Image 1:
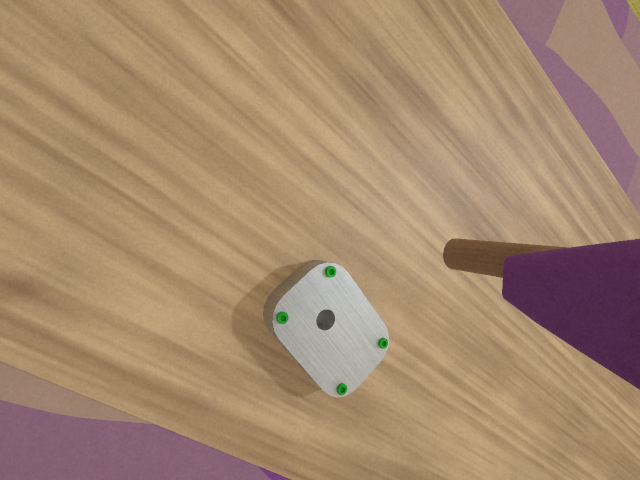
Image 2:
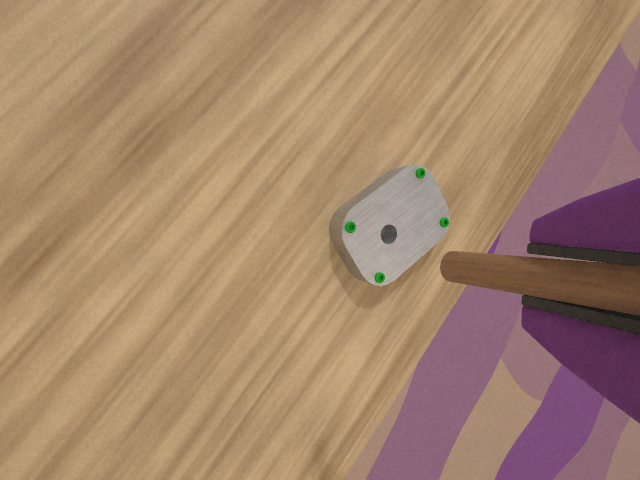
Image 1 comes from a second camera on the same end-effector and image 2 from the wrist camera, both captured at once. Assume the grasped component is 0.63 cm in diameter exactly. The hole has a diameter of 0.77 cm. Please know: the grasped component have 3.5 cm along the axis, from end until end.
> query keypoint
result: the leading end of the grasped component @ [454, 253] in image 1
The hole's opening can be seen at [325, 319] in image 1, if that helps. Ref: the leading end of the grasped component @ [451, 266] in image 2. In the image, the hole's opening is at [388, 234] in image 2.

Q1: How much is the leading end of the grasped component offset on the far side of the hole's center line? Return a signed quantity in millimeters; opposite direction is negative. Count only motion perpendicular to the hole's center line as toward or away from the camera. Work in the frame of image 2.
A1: -29.2

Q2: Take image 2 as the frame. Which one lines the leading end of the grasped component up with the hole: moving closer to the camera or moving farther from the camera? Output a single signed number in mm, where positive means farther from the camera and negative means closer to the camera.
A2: 29.2

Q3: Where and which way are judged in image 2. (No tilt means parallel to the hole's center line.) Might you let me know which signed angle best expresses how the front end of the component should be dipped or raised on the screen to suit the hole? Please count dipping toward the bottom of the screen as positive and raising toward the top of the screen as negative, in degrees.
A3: -3°

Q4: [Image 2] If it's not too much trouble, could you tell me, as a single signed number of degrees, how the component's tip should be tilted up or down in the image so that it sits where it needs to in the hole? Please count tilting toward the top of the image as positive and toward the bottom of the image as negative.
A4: +3°

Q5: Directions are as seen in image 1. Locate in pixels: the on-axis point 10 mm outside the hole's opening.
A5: [339, 326]

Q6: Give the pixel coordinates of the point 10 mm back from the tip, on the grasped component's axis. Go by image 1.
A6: [499, 259]

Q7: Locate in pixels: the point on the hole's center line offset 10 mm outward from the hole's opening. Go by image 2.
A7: [404, 236]

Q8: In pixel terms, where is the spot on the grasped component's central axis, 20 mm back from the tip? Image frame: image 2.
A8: [550, 278]

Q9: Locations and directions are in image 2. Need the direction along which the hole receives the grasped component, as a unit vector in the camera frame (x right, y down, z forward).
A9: [-0.42, -0.08, 0.91]

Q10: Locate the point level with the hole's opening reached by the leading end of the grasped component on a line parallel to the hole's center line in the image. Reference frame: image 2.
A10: [319, 240]

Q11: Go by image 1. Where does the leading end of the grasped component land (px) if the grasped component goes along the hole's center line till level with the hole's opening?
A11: [315, 239]

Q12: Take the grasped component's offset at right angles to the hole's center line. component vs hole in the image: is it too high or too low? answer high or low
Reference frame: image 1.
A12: high

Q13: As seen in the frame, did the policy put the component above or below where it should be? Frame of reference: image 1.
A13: Above
